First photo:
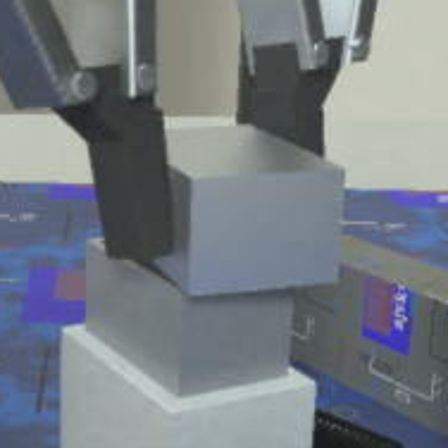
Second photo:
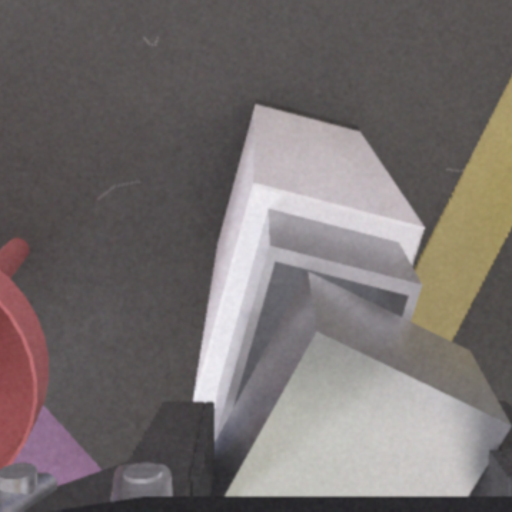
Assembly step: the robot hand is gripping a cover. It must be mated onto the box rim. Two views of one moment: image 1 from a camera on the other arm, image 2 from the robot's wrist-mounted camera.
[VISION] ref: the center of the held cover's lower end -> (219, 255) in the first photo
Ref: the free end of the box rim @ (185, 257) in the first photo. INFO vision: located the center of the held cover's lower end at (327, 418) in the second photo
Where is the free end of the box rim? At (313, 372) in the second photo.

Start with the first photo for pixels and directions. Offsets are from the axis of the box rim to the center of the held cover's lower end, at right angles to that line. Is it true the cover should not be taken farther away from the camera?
No

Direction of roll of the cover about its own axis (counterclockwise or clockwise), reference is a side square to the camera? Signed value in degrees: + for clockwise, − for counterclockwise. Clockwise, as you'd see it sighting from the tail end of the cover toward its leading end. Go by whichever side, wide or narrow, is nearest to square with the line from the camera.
-23

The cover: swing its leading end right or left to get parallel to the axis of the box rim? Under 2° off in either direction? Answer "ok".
ok

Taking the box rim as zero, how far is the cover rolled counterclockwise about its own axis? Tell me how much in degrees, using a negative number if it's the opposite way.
-12

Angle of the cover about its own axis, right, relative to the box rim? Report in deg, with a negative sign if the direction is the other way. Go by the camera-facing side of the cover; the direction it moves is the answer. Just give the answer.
-12

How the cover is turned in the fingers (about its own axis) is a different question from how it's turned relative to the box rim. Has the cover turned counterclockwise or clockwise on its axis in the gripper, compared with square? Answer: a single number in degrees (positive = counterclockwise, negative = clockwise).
-27
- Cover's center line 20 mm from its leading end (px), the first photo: (223, 159)
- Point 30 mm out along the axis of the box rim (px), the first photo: (190, 115)
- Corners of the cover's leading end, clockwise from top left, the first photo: (118, 231), (245, 221), (337, 283), (188, 296)
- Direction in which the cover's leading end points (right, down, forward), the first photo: [0.01, 0.96, 0.27]
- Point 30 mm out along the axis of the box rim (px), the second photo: (329, 486)
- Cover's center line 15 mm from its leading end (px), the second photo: (335, 473)
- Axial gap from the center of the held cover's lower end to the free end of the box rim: 1.8 mm
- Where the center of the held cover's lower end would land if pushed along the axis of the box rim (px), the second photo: (326, 412)
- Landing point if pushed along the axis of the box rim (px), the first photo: (219, 263)
